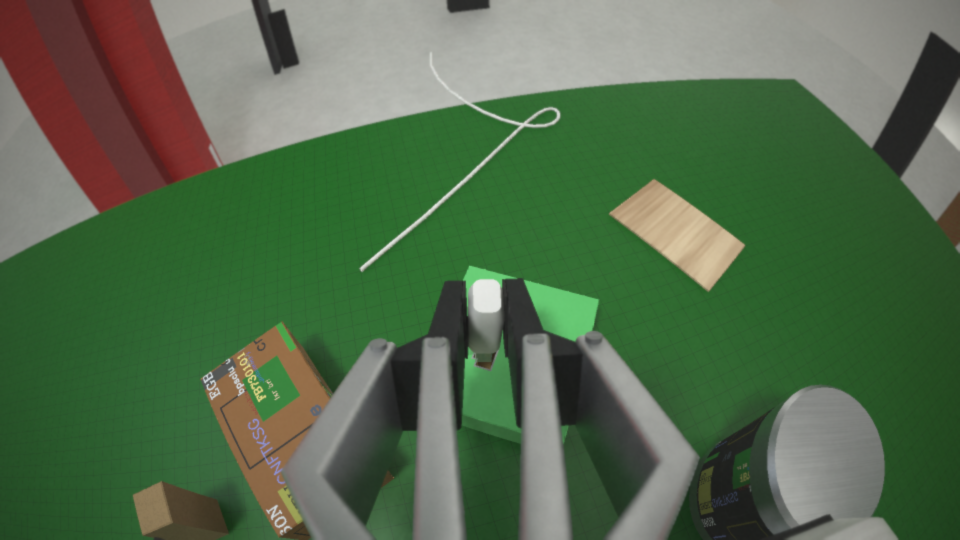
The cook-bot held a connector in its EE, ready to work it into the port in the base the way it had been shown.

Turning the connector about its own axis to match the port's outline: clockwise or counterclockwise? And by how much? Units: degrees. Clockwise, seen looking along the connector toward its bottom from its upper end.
21° clockwise
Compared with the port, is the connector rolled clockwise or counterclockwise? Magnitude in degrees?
21° counterclockwise
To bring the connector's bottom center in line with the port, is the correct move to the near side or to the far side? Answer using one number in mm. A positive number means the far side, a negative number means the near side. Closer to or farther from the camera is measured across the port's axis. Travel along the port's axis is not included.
4.3
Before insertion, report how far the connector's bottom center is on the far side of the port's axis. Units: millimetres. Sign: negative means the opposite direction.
-4.3
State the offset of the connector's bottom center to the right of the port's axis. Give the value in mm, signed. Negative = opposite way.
-1.7
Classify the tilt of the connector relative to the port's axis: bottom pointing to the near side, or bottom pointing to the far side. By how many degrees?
2° to the far side
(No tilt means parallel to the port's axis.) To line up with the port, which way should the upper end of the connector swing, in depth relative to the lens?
Away from the lens
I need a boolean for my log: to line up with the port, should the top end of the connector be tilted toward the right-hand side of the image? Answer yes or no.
no
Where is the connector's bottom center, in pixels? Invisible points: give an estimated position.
[482, 349]
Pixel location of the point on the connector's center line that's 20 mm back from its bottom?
[484, 328]
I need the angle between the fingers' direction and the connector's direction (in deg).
55
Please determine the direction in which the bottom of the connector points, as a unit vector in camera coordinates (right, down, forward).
[-0.03, 0.56, 0.83]
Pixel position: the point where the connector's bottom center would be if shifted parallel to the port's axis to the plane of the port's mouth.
[483, 364]
